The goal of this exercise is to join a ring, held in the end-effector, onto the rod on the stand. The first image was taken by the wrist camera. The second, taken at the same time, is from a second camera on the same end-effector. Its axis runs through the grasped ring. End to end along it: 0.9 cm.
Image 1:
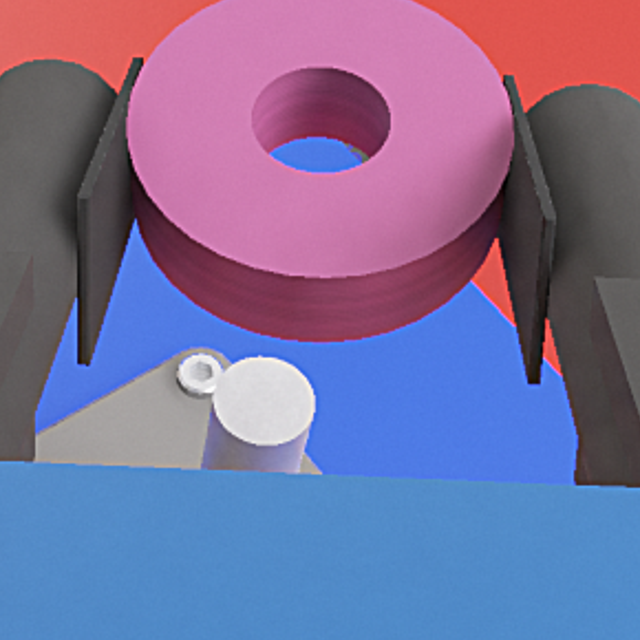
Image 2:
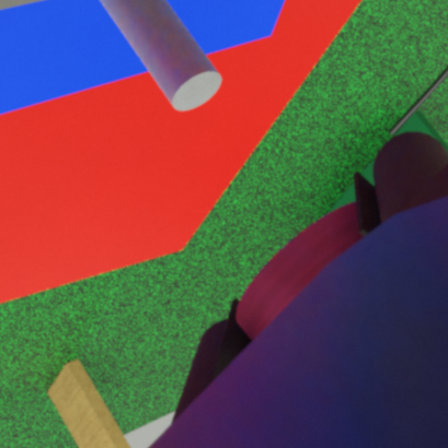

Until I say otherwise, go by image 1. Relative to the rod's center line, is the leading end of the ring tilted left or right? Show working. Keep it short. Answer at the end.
Leading end at (318, 189)
10 mm back along its center line: (321, 112)
If it were straight, that would be at (335, 112)
The difference has a component of 13.2 px left
At about 12.37 px/mm, that's 13.2 / 12.37 = 1.1 mm
Its tail end leans asin(1.1 / 10) = 6° that way, so its leading end points right
=> Right
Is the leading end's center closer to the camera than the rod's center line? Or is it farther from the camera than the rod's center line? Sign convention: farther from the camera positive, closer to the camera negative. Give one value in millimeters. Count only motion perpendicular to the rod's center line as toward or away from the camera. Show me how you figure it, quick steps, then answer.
Image 1: leading end at (318, 189), rod at (264, 400)
Image 2: leading end at (308, 263), rod at (197, 91)
Let g be the gap along the axis, d the offset away from image 1's camera, and s the offset to the right in image 1
s ≈ 0.7 mm
In image 1 it looks 18.3 mm out along the axis: 0.53 g + 0.85 d = 18.3
In image 2 it looks 34.2 mm out along the axis: 0.88 g + 0.46 d + 0.08 s = 34.2
Solving: g = 40.9 mm, d = -4.0 mm
=> -4.0
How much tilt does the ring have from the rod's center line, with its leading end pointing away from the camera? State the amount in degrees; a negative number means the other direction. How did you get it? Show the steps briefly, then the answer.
Leading end at (318, 189)
10 mm back along its center line: (321, 112)
If it were straight, that would be at (335, 112)
The difference has a component of 2.7 px closer to the camera
At about 9.2 px/mm, that's 2.7 / 9.2 = 0.3 mm
Its tail end leans asin(0.3 / 10) = 2° that way, so its leading end points farther from the camera
=> 2
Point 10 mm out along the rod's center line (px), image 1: (275, 347)
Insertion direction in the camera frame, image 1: [-0.15, 0.65, 0.74]
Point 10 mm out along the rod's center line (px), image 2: (225, 131)
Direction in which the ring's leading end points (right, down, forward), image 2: [-0.64, -0.72, 0.29]
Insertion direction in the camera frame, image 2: [-0.56, -0.79, 0.25]
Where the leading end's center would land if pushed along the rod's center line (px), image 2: (184, 87)
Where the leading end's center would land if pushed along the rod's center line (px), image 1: (263, 435)
